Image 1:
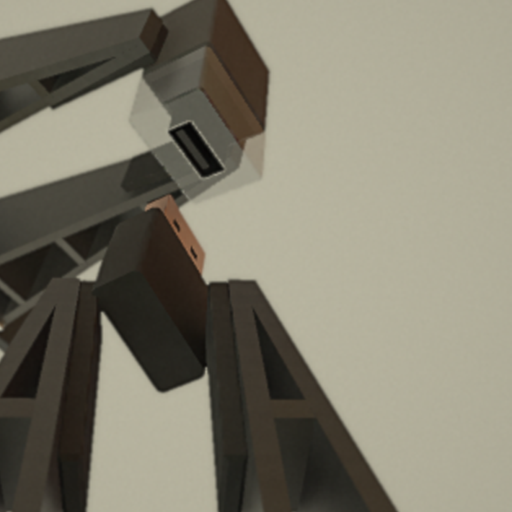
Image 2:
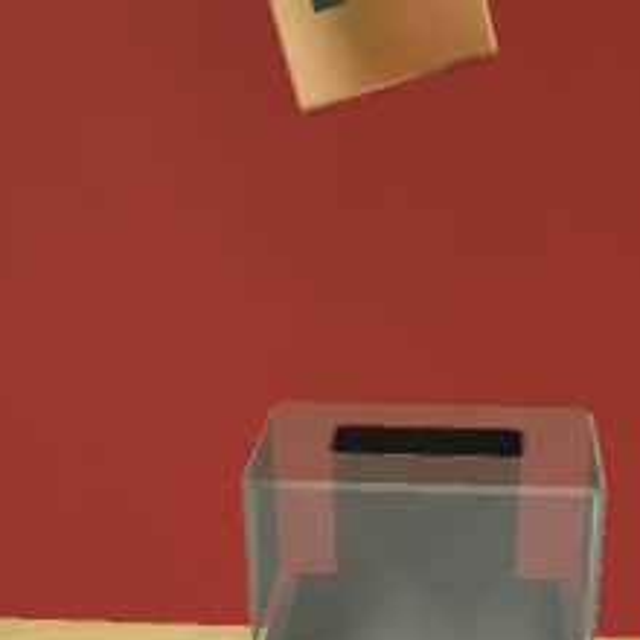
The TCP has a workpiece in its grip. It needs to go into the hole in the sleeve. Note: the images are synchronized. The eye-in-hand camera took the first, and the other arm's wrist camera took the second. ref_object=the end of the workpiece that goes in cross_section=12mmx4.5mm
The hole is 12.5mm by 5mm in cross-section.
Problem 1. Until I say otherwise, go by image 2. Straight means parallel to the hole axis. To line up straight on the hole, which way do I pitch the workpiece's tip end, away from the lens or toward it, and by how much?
Away from the lens, 12°

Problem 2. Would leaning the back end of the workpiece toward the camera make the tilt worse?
No

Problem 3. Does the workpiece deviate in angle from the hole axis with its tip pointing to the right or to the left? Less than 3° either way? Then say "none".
right

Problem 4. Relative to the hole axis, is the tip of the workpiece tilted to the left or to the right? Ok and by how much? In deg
right, 16°

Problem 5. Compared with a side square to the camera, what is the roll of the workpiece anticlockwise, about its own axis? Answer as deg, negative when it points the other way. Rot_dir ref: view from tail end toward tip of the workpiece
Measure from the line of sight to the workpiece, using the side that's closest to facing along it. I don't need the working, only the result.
-4

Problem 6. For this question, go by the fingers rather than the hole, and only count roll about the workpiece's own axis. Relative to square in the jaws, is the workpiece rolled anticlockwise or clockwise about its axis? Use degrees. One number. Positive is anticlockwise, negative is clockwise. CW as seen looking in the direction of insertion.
31

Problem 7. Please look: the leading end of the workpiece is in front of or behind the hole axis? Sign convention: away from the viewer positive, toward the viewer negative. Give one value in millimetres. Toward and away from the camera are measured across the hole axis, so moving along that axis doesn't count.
0.1
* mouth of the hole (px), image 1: [196, 150]
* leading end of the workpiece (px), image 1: [176, 230]
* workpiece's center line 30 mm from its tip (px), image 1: [150, 329]
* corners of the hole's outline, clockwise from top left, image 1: [166, 131], [190, 120], [225, 169], [202, 178]
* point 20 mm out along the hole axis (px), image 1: [183, 227]
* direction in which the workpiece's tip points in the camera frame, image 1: [0.11, -0.46, 0.88]
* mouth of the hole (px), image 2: [427, 441]
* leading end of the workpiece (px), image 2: [401, 85]
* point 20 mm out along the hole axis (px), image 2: [430, 125]
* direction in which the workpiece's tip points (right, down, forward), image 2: [0.27, 0.92, 0.30]
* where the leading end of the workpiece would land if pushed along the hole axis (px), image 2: [402, 441]
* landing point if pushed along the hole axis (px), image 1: [191, 144]

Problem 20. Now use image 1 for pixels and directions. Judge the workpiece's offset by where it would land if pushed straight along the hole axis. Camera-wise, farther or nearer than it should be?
Nearer
